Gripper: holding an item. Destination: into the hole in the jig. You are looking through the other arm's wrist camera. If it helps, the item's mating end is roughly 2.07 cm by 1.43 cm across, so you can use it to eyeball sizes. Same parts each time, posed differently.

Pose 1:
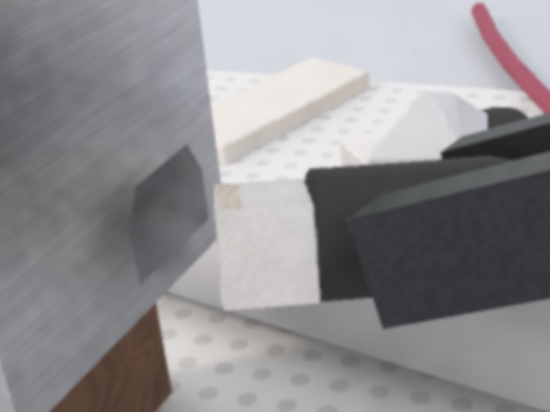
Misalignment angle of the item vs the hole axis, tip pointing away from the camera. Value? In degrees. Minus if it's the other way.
-27.3
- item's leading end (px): (217, 241)
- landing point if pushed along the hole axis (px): (172, 233)

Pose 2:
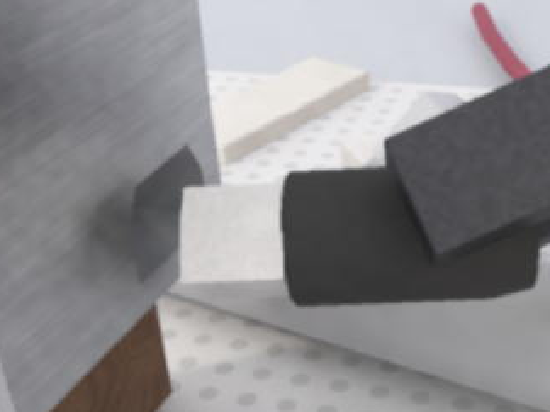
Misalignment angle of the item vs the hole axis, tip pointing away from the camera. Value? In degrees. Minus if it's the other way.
-17.2
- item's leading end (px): (194, 244)
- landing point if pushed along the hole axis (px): (157, 237)

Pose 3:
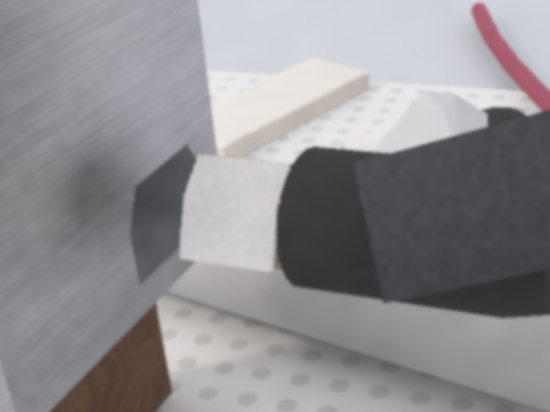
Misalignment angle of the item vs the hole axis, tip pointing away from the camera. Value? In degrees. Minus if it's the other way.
0.7
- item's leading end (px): (218, 205)
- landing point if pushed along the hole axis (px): (156, 195)

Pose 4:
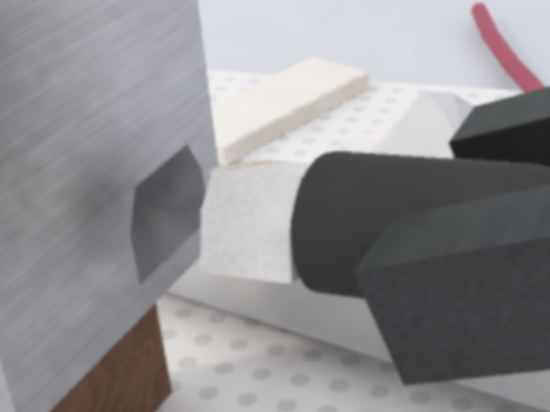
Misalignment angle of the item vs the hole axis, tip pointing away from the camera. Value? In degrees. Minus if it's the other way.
4.2
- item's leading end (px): (238, 211)
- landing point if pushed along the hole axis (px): (166, 199)

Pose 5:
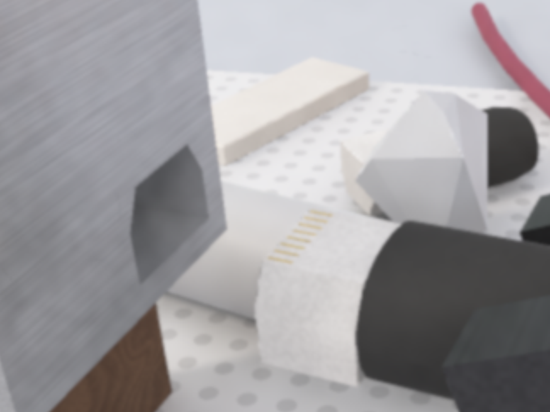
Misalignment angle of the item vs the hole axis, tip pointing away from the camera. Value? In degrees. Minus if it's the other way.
1.0
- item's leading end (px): (290, 277)
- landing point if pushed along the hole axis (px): (133, 247)

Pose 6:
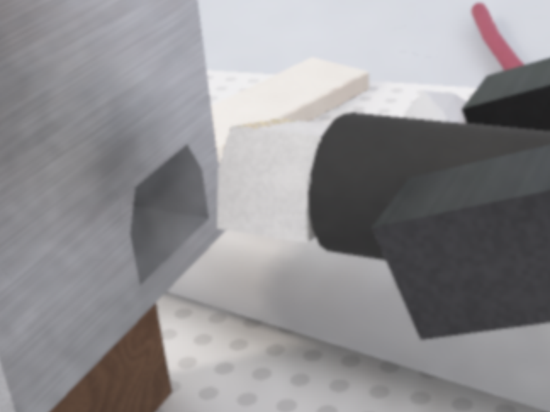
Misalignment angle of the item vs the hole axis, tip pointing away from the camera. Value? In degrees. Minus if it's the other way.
1.9
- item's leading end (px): (252, 170)
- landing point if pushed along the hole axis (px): (181, 159)
